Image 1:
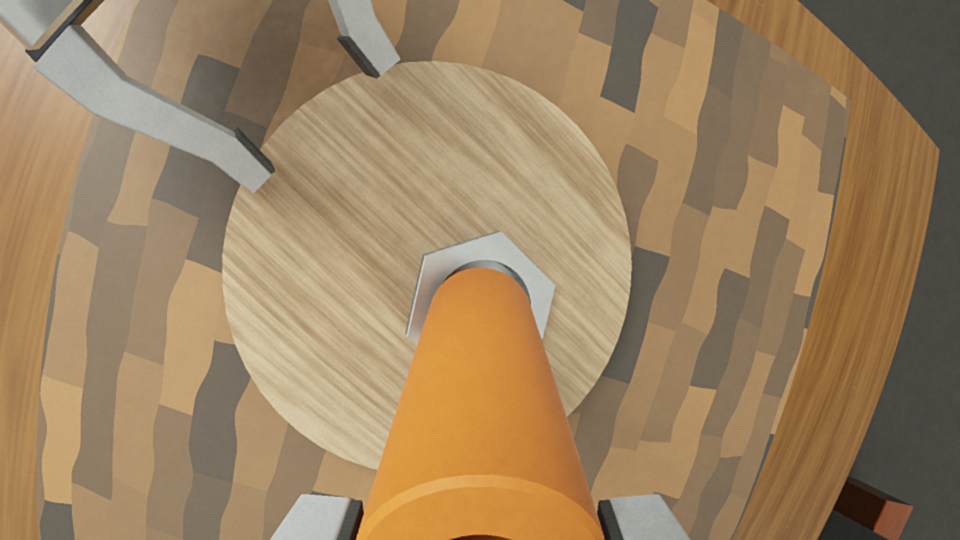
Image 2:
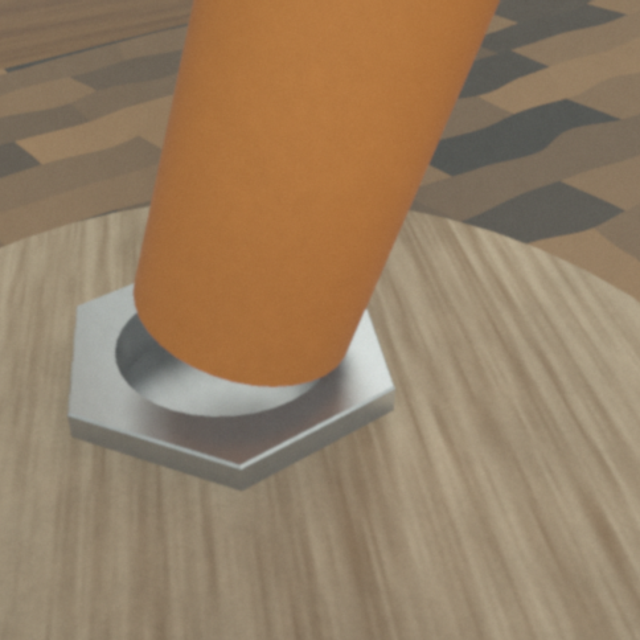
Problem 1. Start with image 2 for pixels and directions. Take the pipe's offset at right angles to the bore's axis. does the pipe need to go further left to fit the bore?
yes
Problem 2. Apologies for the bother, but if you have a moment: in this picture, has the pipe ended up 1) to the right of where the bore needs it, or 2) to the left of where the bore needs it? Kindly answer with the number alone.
1
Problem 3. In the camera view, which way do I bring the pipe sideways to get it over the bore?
To the left
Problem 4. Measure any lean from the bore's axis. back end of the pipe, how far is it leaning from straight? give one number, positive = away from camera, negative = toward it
-5°
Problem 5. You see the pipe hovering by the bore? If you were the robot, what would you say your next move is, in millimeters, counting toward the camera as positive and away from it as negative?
-1.2 mm
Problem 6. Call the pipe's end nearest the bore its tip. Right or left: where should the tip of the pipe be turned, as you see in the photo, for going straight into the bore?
right
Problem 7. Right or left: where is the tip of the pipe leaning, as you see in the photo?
left
